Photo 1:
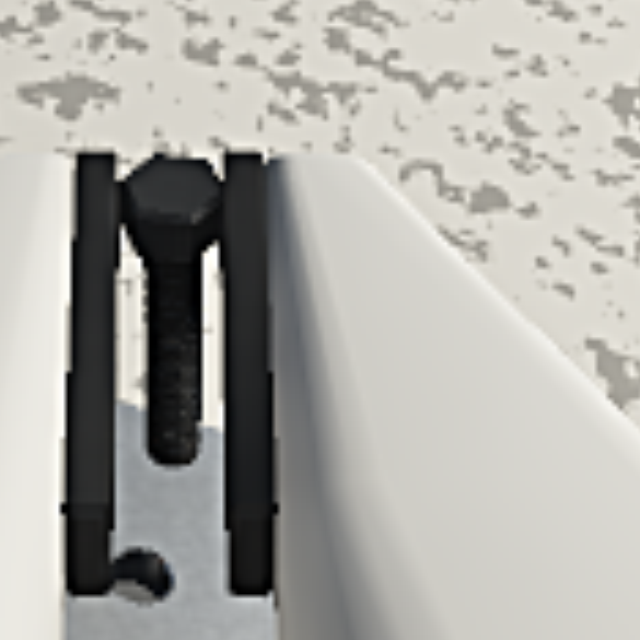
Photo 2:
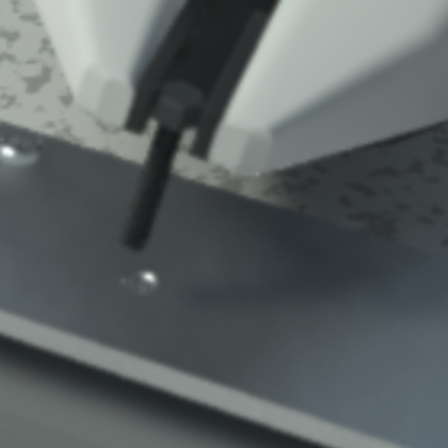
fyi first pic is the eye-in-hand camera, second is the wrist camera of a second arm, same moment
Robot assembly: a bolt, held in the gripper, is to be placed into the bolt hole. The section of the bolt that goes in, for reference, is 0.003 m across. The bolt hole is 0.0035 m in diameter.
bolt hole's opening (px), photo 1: [139, 575]
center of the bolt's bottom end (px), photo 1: [172, 448]
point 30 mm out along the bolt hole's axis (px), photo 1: [268, 165]
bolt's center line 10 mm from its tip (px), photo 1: [173, 315]
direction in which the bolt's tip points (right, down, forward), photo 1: [0.00, 0.74, 0.67]
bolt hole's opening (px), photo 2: [139, 283]
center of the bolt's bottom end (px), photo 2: [132, 243]
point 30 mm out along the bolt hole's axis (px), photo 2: [158, 33]
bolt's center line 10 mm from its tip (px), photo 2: [157, 166]
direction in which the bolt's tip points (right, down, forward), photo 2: [-0.25, 0.75, 0.61]
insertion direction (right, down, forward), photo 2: [-0.05, 0.80, 0.59]
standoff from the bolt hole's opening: 6.9 mm
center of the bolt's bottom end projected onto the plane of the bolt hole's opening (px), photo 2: [128, 298]
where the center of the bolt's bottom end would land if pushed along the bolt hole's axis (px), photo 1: [146, 532]
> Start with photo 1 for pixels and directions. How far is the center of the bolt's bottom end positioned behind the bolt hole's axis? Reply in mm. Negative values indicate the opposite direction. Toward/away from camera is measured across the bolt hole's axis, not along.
3.1
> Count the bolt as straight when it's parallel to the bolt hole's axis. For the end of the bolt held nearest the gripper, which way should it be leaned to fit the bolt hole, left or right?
right
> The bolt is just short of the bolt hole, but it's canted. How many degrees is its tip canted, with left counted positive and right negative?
-11°
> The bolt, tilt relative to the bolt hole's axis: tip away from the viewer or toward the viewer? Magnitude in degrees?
3° away
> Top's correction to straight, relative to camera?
3° away from the camera.
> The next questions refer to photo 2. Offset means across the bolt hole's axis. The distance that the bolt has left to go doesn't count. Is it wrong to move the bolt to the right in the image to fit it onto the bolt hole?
No
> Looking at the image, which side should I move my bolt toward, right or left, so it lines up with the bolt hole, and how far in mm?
Right, 1.0 mm
